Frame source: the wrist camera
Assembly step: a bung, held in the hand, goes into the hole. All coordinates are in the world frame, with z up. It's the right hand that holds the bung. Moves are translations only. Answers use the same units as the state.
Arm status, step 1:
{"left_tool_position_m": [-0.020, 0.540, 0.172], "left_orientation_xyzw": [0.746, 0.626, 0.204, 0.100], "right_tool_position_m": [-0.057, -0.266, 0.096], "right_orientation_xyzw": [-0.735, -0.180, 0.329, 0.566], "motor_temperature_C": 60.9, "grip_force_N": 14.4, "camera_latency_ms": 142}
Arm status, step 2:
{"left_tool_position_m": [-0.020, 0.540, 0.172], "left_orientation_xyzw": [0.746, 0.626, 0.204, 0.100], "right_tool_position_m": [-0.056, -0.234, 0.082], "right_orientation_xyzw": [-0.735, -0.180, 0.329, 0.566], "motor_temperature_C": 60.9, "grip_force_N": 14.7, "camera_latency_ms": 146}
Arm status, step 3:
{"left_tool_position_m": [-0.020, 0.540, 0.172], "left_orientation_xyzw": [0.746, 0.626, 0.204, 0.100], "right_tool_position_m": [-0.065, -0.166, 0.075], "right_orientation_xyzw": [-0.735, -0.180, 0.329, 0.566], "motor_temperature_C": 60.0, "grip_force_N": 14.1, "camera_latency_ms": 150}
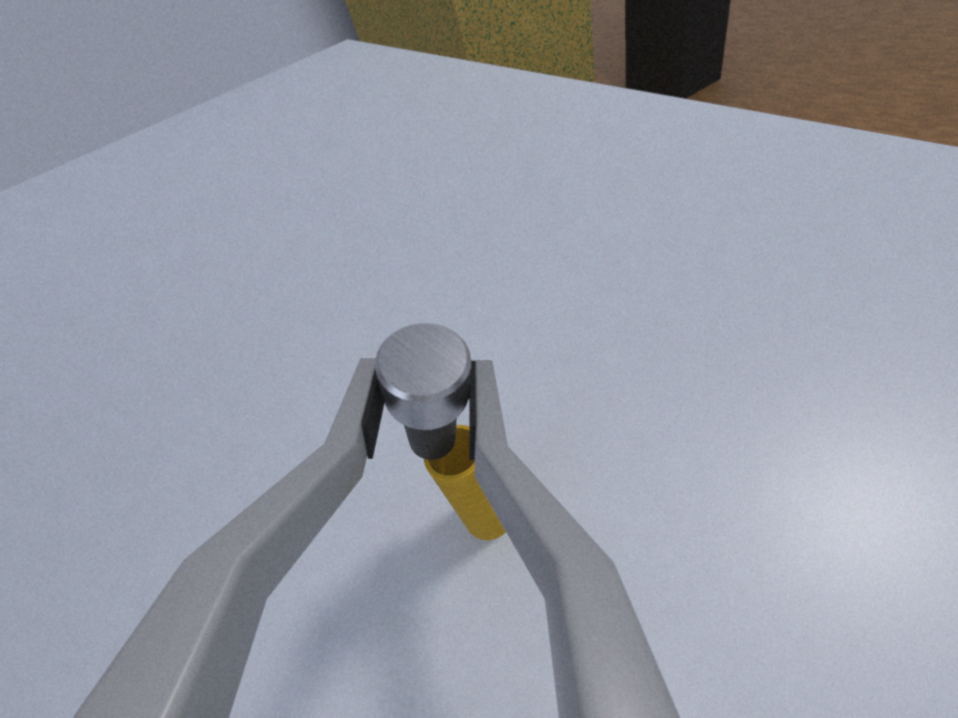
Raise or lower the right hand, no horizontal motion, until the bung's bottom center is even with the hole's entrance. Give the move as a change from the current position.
[0.000, 0.000, -0.002]
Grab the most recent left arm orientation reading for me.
[0.746, 0.626, 0.204, 0.100]
